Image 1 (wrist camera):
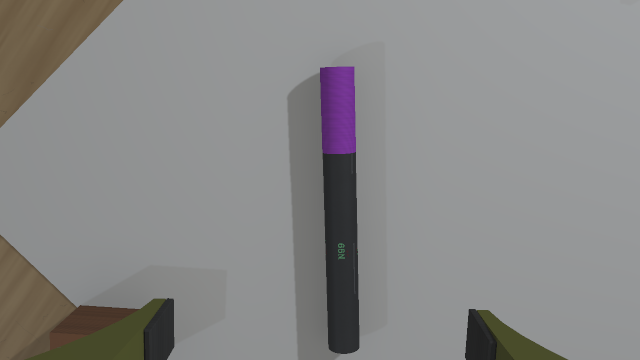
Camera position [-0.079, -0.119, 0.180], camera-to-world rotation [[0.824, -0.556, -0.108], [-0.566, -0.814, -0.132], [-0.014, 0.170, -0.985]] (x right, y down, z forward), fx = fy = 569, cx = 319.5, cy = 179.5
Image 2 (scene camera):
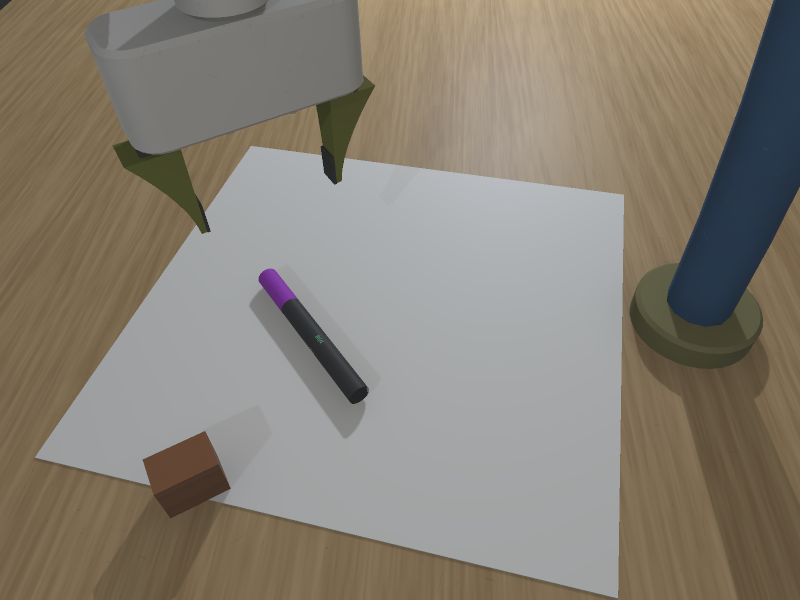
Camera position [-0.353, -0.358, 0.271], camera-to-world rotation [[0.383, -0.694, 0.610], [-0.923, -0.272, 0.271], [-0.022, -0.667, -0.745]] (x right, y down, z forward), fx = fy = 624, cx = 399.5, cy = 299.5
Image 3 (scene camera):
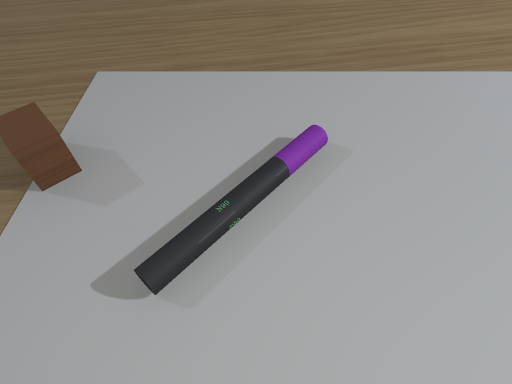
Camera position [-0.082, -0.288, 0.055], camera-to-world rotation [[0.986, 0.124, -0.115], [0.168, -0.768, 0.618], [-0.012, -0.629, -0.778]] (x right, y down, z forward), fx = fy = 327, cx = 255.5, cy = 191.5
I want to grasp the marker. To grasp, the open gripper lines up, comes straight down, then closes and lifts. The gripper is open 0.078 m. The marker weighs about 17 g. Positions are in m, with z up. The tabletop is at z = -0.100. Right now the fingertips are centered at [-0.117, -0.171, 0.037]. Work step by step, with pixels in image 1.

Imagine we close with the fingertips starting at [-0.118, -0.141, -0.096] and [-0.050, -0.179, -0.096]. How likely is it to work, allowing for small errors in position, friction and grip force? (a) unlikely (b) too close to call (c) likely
Open fingertips: [286, 164] and [445, 150]
Their height above the table: 0.004 m
Way in: clear.
The fingers overlap it by 0.012 m from their tips.
Width at the pads: 0.018 m
Once gripped, the pads press on it head-on.
Weight: about 17 g
Center of mass: [340, 212], 0.027 m horizontally from the middle of where it's gripped
The pads can hold that.
Answer: c
